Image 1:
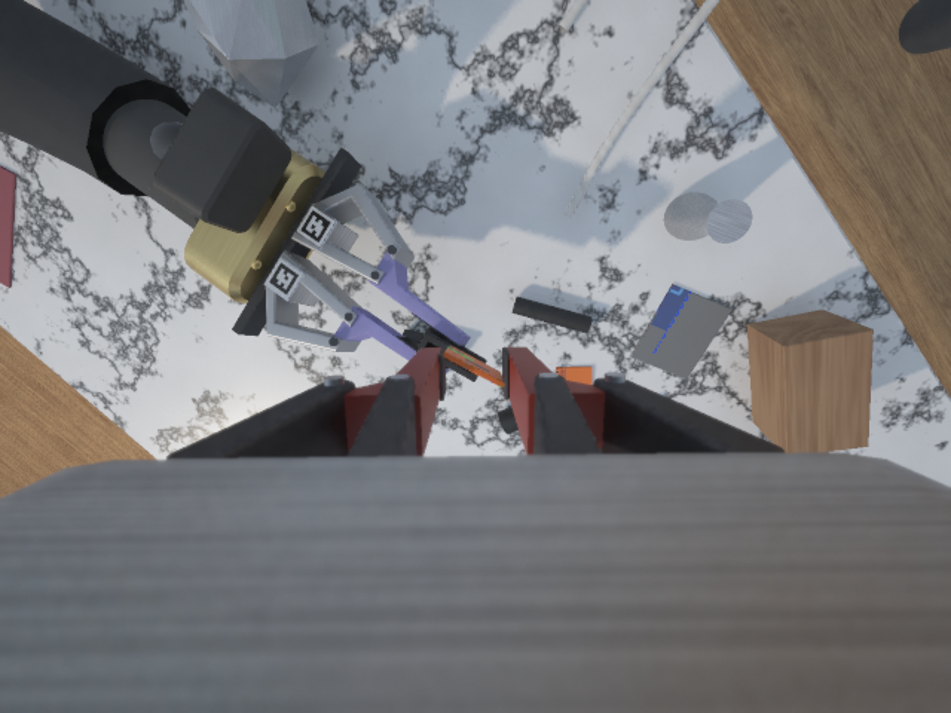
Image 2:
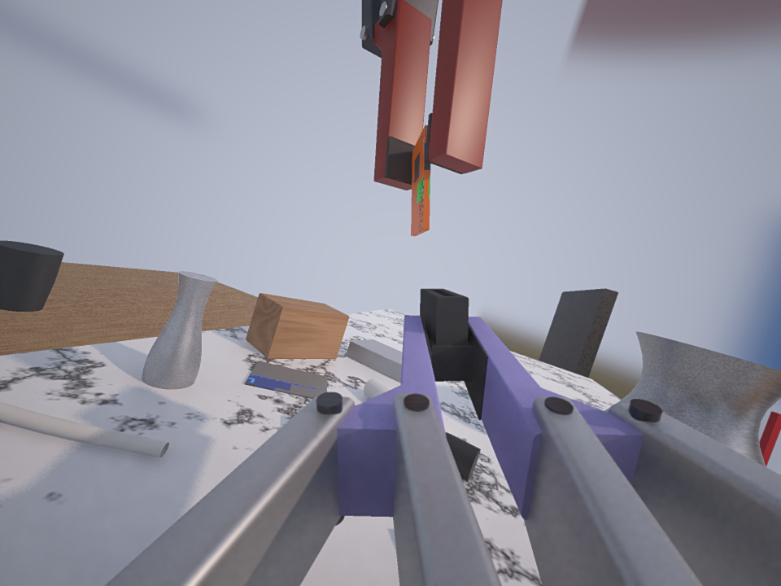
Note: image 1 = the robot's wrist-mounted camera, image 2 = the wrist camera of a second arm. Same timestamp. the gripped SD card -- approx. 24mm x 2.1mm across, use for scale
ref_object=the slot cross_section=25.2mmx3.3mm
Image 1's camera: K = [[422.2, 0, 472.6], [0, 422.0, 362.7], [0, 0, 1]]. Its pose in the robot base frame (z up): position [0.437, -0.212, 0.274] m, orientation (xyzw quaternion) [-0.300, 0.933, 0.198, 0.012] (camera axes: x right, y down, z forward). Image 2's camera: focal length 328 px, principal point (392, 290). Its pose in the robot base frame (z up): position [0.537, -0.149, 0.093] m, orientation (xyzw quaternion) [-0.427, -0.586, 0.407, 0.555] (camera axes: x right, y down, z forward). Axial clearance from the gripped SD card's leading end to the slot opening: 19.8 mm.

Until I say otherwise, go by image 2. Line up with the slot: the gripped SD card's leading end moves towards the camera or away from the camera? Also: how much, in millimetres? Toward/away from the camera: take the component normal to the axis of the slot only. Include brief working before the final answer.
Leading end at (419, 233), slot at (441, 292)
Gap along the axis ≈ 19.8 mm
Pushed straight in, it lands at (418, 289)
Its miss has a component of 2.0 px away from the camera
Scale that way ≈ 0.24 px/mm
Offset = 2.0 / 0.24 = 8.3 mm
=> towards, 8.3 mm

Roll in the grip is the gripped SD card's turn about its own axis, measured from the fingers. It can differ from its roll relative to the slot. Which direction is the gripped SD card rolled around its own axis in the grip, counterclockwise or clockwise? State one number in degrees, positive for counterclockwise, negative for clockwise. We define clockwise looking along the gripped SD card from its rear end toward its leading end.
-29

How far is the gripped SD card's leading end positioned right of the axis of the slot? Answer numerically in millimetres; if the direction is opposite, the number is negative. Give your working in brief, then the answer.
Leading end at (419, 233), slot at (441, 292)
Gap along the axis ≈ 19.8 mm
Pushed straight in, it lands at (418, 289)
Its miss has a component of 23.0 px left
Scale that way ≈ 2.93 px/mm
Offset = 23.0 / 2.93 = 7.8 mm
=> -7.8
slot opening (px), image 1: (449, 357)
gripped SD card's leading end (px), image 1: (474, 360)
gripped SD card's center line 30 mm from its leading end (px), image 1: (474, 369)
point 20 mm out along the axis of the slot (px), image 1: (447, 362)
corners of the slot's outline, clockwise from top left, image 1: (428, 341), (474, 368), (471, 373), (424, 347)
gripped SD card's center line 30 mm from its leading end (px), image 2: (420, 145)
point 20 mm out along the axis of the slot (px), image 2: (442, 230)
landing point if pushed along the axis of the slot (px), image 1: (474, 356)
